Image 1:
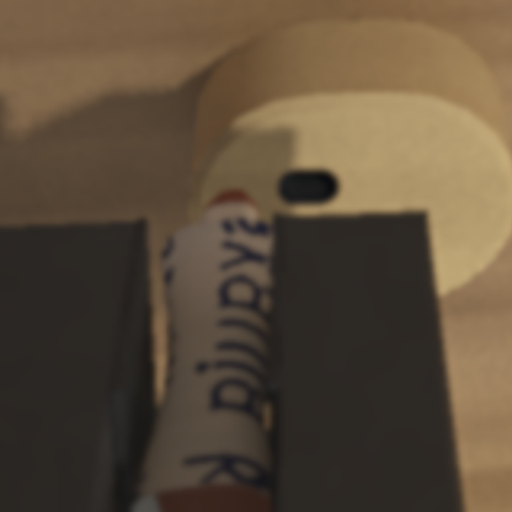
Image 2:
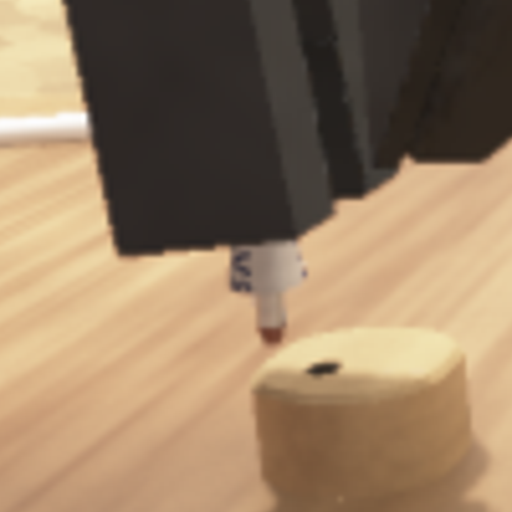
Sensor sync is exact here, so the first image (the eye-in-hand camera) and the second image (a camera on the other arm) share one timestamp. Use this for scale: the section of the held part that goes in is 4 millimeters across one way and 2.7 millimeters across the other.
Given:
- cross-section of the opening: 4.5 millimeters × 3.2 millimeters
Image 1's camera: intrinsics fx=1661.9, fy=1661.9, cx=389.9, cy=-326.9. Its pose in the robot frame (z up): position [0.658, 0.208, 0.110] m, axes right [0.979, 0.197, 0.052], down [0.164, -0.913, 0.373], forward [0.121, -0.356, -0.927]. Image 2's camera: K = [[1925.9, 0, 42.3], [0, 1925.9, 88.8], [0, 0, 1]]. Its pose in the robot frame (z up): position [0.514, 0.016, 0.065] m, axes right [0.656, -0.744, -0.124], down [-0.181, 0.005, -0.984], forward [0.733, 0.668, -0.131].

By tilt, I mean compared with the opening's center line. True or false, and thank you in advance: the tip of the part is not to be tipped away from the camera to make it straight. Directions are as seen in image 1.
False

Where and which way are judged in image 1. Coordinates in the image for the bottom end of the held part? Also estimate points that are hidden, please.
(232, 197)

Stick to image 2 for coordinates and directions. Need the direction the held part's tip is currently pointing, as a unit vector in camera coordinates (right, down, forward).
[0.11, 0.98, 0.16]

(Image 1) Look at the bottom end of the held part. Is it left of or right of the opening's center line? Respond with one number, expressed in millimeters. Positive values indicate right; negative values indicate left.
-5.6

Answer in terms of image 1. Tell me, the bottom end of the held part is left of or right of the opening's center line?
left

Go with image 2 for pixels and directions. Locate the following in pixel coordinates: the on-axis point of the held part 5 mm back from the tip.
(268, 295)

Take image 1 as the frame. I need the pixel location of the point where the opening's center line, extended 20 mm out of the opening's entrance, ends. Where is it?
(310, 391)

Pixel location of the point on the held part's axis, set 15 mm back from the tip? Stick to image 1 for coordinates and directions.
(218, 357)

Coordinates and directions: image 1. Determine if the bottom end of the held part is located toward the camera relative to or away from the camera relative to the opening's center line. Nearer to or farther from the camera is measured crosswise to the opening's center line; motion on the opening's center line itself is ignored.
toward

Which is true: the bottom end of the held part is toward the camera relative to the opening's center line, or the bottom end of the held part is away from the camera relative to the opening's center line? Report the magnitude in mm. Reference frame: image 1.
2.5 mm toward

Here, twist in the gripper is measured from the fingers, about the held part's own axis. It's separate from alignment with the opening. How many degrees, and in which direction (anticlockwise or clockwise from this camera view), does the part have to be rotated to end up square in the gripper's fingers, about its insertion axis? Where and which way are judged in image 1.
8°, clockwise

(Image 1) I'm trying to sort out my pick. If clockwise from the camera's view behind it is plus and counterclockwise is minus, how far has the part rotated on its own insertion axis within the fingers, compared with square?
-8°

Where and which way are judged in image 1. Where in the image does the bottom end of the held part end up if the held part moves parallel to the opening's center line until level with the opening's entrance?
(234, 159)

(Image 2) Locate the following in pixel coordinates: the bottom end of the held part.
(273, 342)

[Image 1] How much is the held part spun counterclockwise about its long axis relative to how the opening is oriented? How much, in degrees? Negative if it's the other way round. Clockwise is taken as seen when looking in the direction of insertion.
8

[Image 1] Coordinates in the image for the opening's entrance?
(308, 187)

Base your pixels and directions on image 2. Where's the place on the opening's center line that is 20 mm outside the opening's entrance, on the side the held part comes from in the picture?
(303, 178)

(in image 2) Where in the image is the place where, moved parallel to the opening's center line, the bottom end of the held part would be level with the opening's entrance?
(278, 383)

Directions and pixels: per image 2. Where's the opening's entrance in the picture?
(323, 368)

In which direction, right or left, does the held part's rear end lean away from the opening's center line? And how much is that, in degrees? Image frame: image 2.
1° right
